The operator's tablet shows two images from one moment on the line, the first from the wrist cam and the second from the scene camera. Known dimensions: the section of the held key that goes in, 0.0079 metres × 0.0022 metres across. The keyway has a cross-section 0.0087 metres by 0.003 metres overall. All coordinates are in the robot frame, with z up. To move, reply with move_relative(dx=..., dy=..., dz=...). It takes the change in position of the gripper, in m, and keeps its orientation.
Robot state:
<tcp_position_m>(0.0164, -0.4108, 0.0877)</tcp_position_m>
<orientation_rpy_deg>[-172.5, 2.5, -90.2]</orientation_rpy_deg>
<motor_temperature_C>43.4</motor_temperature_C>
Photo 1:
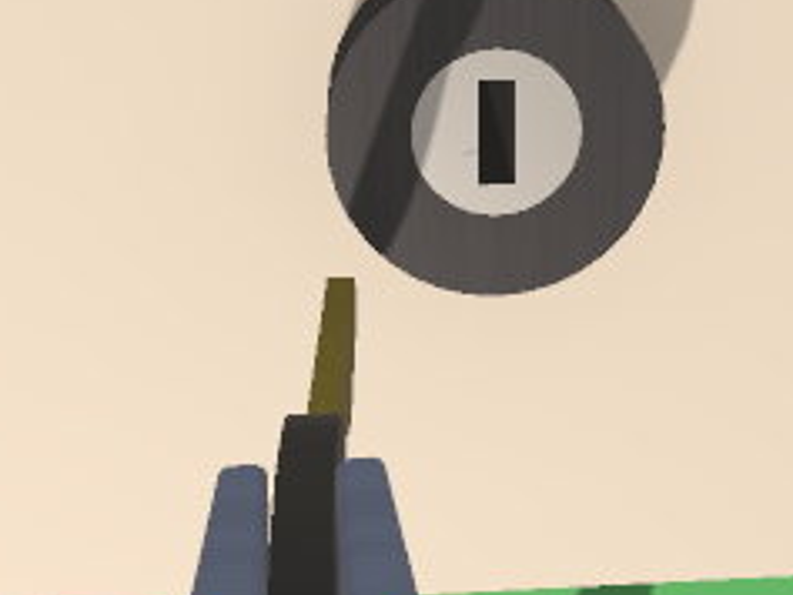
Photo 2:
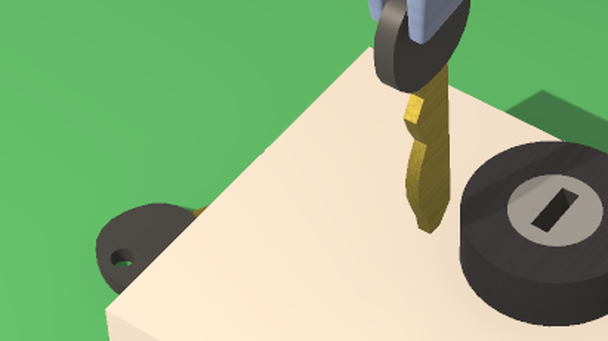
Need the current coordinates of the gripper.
(0.0164, -0.4108, 0.0877)
